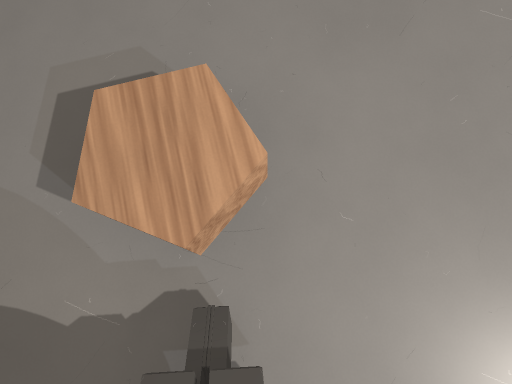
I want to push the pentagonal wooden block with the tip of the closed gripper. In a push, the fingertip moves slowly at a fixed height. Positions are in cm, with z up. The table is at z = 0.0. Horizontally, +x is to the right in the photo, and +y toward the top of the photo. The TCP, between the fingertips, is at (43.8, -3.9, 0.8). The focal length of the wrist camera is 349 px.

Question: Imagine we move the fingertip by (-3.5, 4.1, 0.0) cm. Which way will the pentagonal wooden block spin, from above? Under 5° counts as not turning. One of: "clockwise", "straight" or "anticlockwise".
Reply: clockwise

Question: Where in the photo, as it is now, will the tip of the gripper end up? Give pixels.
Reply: (128, 206)

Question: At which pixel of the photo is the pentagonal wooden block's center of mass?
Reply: (174, 161)

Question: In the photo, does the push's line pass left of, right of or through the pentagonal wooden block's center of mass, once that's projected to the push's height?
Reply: Left of it

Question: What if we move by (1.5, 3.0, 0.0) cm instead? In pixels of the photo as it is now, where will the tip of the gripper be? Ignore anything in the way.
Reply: (254, 233)

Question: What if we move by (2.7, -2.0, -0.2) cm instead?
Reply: (287, 373)

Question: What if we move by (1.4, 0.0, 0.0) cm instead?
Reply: (251, 314)

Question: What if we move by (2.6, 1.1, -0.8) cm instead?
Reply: (284, 283)

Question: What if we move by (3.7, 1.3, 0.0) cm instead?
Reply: (314, 278)
